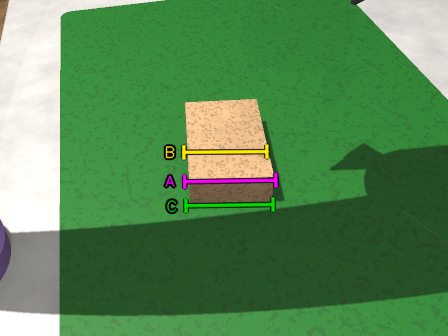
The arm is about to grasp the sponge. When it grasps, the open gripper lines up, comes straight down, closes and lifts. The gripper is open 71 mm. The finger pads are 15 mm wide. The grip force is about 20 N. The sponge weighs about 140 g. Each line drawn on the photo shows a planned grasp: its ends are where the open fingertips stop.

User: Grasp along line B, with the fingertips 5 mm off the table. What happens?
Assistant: It's held firmly, and lifts cleanly.
